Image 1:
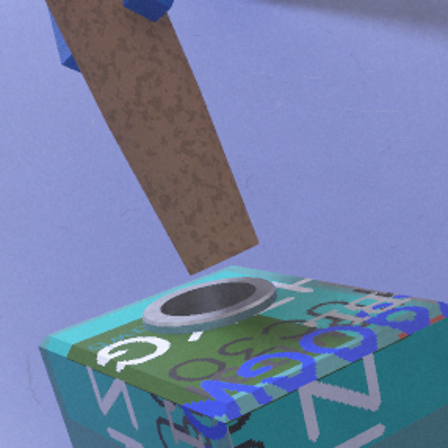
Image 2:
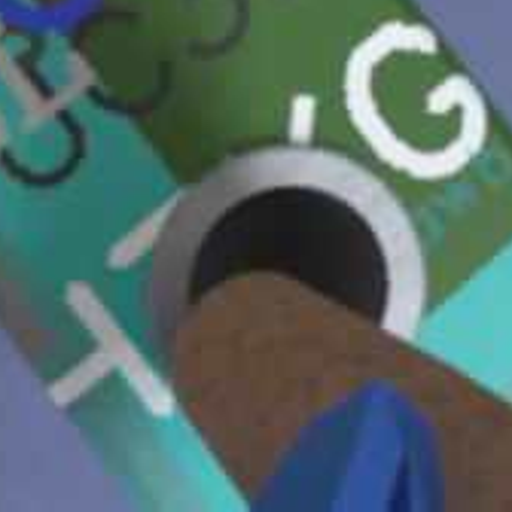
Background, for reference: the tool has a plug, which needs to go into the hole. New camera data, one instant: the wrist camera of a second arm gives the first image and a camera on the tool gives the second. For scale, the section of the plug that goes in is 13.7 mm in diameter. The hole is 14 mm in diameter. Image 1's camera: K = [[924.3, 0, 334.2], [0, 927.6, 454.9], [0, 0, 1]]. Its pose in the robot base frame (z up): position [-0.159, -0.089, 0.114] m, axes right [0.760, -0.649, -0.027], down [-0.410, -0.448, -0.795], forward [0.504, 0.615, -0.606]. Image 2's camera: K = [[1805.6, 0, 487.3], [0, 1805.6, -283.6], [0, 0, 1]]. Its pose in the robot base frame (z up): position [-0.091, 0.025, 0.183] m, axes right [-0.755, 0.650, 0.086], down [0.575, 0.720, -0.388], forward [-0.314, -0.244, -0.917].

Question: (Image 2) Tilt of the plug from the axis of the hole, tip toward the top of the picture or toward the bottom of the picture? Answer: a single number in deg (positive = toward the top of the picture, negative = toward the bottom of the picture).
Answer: 10
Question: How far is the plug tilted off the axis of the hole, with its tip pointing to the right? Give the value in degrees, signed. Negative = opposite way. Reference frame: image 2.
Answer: -14
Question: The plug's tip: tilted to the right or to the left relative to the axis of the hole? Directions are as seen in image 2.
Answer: Left
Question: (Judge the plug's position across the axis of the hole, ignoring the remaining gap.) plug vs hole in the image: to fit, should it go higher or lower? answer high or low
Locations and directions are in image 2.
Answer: high
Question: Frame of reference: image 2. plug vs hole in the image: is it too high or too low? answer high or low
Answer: low
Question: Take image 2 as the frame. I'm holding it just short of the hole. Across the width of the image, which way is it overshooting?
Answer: To the left.
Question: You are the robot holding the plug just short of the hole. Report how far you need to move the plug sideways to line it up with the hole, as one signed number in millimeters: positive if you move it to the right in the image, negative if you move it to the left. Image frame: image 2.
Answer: +3.0 mm
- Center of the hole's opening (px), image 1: [208, 298]
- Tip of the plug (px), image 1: [224, 259]
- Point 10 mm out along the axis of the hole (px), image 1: [190, 229]
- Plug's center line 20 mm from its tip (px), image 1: [162, 125]
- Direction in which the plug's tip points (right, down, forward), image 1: [0.41, 0.88, 0.25]
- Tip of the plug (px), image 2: [251, 356]
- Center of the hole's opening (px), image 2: [290, 289]
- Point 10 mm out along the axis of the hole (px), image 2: [311, 304]
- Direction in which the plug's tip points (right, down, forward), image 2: [-0.46, 0.01, 0.89]
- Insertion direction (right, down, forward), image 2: [-0.24, 0.21, 0.95]
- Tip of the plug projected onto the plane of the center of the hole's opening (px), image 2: [244, 348]
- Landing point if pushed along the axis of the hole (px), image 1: [231, 287]
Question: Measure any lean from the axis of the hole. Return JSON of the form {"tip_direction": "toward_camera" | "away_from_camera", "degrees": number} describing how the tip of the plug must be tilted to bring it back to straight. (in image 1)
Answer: {"tip_direction": "away_from_camera", "degrees": 13}
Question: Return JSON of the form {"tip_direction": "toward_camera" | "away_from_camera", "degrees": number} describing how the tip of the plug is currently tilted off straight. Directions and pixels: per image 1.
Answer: {"tip_direction": "toward_camera", "degrees": 13}
